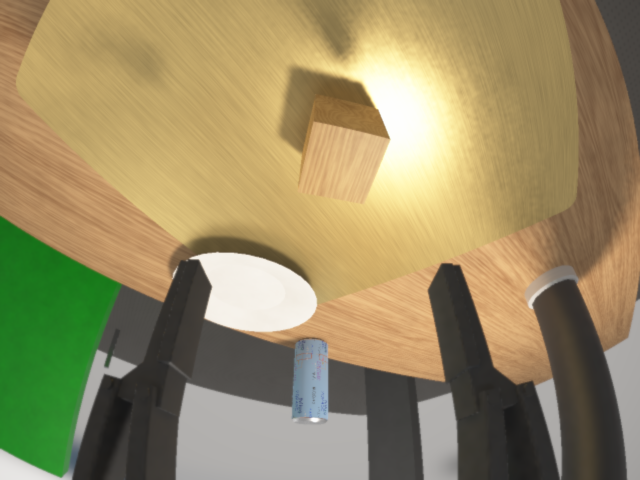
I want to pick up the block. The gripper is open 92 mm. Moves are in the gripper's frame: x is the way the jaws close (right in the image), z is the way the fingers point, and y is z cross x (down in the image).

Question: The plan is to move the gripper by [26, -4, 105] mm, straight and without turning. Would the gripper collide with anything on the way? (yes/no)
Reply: no

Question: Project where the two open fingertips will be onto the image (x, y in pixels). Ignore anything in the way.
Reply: [291, 137] and [430, 143]

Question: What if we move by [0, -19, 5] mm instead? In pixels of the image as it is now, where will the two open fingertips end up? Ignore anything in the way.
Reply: [196, 231] and [445, 235]

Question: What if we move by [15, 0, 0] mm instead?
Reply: [241, 274] and [464, 276]
